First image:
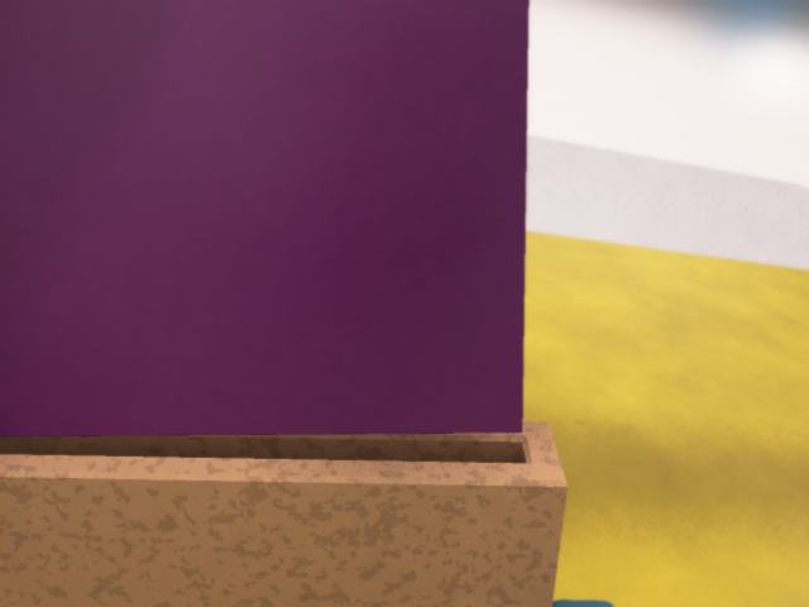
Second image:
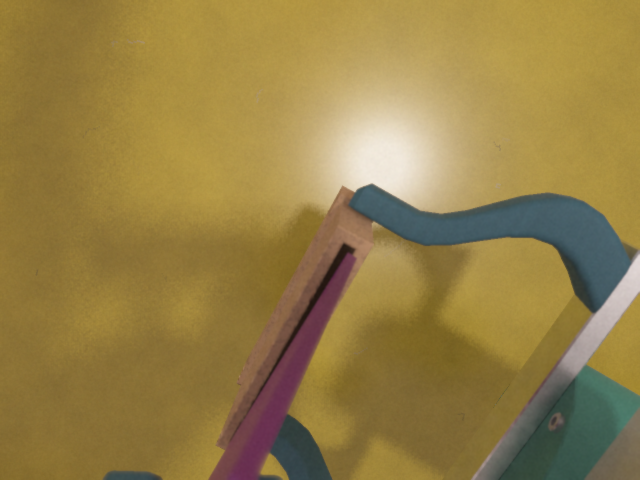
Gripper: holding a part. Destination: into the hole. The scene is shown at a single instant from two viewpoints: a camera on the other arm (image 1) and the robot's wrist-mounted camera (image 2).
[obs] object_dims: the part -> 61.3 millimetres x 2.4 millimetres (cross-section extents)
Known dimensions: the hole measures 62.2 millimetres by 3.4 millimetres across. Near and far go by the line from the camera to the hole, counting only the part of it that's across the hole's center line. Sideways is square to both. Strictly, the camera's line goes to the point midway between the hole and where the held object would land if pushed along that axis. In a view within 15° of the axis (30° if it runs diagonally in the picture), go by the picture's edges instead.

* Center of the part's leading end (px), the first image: (186, 429)
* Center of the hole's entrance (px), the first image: (191, 443)
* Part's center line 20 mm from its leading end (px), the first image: (151, 215)
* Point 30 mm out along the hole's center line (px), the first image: (140, 115)
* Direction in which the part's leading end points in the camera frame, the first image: [0.04, 0.95, 0.32]
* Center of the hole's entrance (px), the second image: (289, 351)
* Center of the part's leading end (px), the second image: (289, 355)
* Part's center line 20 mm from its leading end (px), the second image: (266, 397)
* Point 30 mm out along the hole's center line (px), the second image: (270, 420)
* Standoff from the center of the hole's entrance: 1.7 mm
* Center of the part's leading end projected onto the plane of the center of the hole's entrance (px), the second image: (290, 352)
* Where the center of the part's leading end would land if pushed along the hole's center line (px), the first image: (188, 445)
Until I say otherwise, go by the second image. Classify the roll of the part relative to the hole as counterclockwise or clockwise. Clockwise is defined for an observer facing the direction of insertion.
Clockwise
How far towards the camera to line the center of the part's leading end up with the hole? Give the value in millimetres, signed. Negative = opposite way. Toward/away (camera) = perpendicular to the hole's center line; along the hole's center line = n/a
0.2
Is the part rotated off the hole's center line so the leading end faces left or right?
Right
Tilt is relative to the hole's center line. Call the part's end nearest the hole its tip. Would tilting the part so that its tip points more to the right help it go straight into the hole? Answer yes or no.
no
